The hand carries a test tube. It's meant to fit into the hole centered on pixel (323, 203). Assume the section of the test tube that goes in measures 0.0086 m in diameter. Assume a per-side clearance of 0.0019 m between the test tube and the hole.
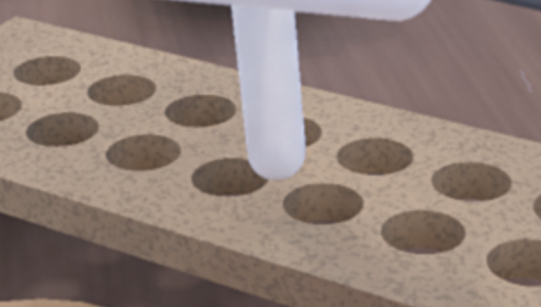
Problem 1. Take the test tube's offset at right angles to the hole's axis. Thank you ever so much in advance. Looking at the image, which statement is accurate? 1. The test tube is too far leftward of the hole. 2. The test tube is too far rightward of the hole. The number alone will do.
1
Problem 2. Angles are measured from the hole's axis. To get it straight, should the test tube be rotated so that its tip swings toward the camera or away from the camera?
Away from the camera
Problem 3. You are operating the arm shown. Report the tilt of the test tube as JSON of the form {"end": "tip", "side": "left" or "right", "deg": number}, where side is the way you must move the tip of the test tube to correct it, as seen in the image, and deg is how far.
{"end": "tip", "side": "left", "deg": 4}
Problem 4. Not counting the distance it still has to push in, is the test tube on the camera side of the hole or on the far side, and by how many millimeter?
On the camera side, 2 mm.
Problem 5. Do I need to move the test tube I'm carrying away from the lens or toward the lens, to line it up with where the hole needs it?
I need to move it away from the lens.
